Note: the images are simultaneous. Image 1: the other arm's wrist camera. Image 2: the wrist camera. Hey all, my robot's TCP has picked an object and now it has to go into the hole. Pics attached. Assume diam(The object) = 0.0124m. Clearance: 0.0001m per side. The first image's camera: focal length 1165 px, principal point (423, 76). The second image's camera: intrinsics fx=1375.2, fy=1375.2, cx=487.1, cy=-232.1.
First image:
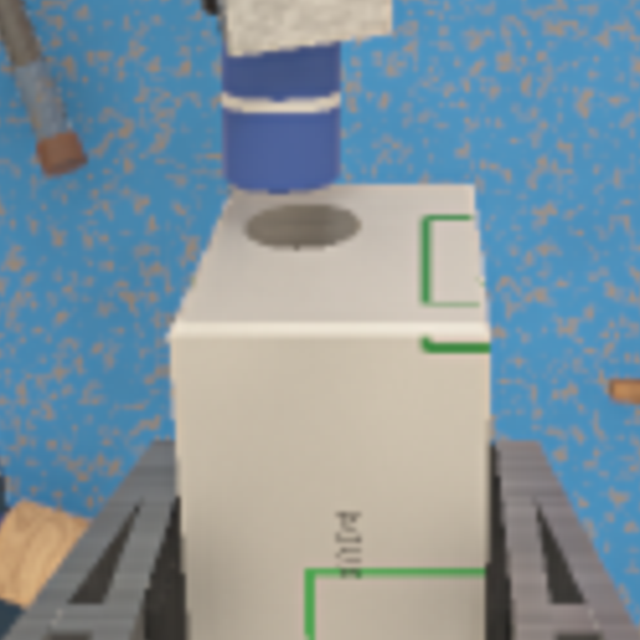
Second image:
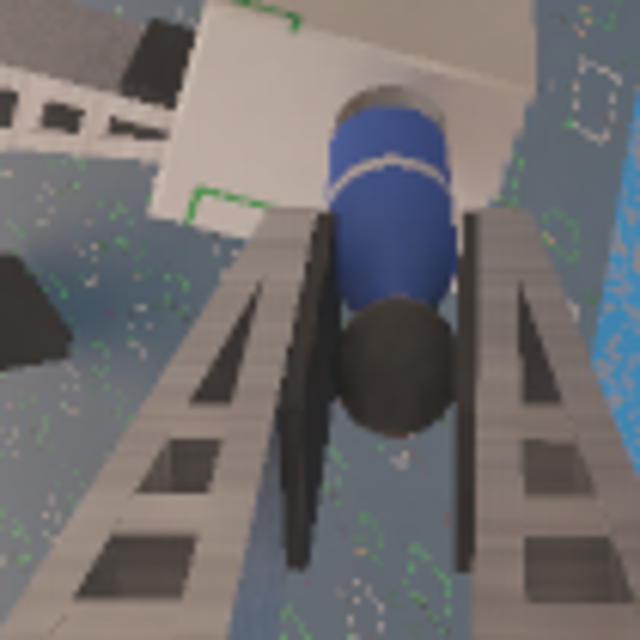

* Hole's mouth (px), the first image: (303, 225)
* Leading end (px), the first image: (282, 179)
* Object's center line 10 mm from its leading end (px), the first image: (281, 88)
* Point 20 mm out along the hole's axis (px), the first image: (297, 49)
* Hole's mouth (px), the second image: (391, 135)
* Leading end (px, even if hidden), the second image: (387, 150)
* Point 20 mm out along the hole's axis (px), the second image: (376, 262)
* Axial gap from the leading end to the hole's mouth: 5.6 mm
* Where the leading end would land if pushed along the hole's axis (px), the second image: (391, 118)
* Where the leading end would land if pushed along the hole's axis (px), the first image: (283, 227)
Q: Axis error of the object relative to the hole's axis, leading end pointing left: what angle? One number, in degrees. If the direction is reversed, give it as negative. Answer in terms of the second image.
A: 6
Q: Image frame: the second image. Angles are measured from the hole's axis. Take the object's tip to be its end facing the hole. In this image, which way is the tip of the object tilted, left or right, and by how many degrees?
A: Left, 6 degrees
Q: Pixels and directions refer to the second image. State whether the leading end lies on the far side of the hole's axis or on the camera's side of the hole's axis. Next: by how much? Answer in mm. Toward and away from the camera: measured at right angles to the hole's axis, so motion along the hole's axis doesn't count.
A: 2.1 mm to the camera's side
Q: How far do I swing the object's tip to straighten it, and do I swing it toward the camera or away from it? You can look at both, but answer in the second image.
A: 2°, away from the camera
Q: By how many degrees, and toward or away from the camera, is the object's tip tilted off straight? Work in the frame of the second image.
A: 2 degrees, toward the camera.
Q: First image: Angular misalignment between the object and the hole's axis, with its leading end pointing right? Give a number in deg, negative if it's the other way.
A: -2
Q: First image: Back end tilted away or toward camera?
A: away
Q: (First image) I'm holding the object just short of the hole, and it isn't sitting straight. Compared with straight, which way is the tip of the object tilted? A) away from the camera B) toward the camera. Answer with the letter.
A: B
